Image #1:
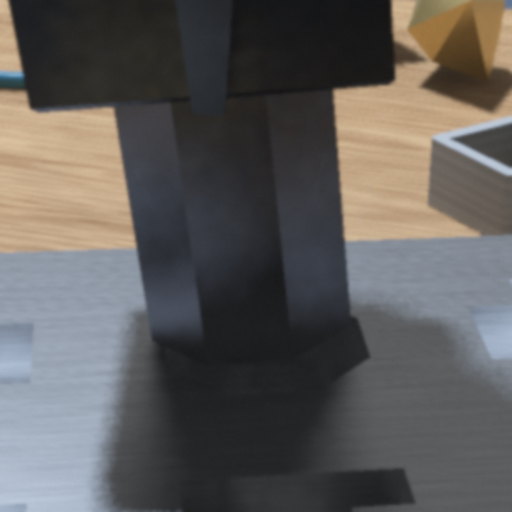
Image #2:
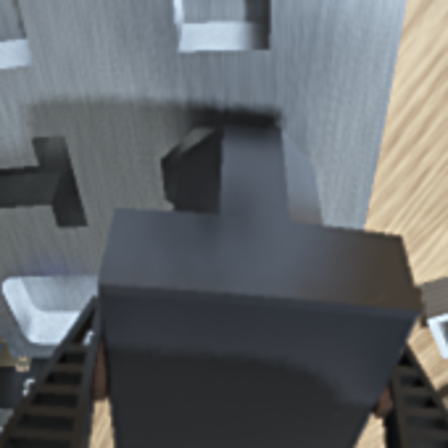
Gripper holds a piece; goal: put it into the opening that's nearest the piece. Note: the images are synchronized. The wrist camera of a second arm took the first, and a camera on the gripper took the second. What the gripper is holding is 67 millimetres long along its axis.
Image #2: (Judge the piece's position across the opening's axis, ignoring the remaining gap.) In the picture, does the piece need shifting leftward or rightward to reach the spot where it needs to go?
It needs shifting leftward.

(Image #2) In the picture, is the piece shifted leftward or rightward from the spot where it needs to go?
It's shifted rightward.

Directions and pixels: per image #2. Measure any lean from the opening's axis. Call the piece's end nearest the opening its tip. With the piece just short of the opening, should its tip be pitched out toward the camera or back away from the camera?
Out toward the camera

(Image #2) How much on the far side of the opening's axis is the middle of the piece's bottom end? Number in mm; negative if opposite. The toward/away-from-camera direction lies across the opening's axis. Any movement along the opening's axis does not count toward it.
-2

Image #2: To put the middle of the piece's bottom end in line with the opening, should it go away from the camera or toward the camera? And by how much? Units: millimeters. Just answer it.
2 mm away

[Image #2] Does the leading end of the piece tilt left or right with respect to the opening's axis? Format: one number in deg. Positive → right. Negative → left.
0
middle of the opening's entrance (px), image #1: (264, 341)
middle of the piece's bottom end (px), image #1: (252, 313)
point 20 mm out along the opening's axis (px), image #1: (265, 232)
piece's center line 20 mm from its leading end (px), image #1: (239, 204)
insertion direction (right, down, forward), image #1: [-0.03, 0.83, 0.55]
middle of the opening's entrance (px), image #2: (227, 179)
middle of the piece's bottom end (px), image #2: (245, 182)
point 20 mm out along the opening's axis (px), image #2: (225, 232)
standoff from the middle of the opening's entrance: 3 mm
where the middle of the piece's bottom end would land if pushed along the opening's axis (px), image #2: (245, 174)
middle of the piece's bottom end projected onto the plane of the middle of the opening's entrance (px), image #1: (252, 329)

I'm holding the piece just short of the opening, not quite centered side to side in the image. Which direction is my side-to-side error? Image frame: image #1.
Leftward.

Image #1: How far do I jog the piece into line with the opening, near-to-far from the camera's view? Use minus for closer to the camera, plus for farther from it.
-4 mm

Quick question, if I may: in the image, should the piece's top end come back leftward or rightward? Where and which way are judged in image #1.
It should come back 6° rightward.
